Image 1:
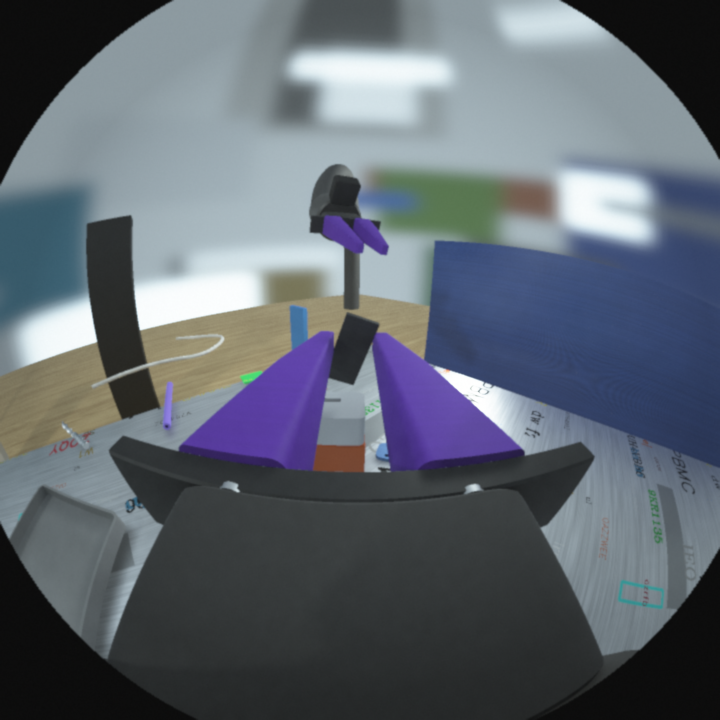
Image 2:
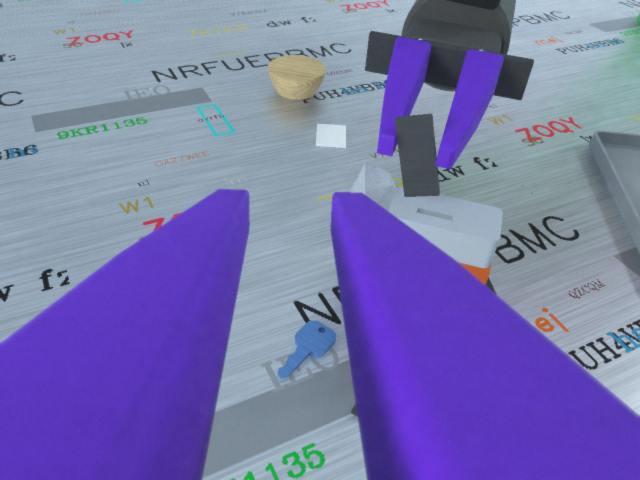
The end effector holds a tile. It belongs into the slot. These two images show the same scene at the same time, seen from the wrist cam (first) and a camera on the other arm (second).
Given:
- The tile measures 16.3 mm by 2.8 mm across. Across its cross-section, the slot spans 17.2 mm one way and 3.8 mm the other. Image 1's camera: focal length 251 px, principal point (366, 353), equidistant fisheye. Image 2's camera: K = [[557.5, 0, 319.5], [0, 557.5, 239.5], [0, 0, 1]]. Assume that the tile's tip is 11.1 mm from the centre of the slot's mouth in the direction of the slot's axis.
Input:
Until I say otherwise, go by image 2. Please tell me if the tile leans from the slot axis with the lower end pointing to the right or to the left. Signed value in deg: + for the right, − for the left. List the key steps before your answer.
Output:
Lower end at (422, 195)
30 mm back along its center line: (415, 133)
If it were straight, that would be at (434, 139)
The difference has a component of 20.9 px to the left
At about 2.31 px/mm, that's 20.9 / 2.31 = 9.0 mm
Its upper end leans asin(9.0 / 30) = 17° that way, so its lower end points to the right
Answer: +17
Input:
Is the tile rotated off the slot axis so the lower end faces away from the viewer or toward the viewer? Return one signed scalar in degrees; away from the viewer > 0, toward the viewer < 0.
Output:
-11
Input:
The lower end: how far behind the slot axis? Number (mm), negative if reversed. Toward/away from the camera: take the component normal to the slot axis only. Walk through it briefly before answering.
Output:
Image 2: lower end at (422, 195), slot at (434, 214)
Image 1: lower end at (339, 379), slot at (325, 399)
Let g be the gap along the axis, d the offset away from image 2's camera, and s the offset to the right in image 2
s ≈ -7.8 mm
In image 2 it looks 7.2 mm out along the axis: 0.8 g + 0.6 d + 0.01 s = 7.2
In image 1 it looks 10.5 mm out along the axis: 0.86 g - 0.51 d + 0.05 s = 10.5
Solving: g = 11.1 mm, d = -2.7 mm
Answer: -2.7
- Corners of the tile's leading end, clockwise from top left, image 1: (325, 374), (353, 382), (353, 385), (324, 377)
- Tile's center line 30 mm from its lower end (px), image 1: (357, 332)
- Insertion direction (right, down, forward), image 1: [-0.04, 0.94, 0.35]
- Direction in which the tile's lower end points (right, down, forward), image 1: [-0.35, 0.81, 0.48]
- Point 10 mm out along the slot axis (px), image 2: (439, 197)
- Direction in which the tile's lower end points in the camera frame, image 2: [0.18, 0.88, 0.43]
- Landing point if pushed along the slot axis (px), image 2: (418, 213)
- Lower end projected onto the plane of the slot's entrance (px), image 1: (339, 397)
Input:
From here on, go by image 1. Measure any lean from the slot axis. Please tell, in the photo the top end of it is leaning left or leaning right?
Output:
right
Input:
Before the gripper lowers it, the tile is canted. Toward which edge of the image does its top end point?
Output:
Right
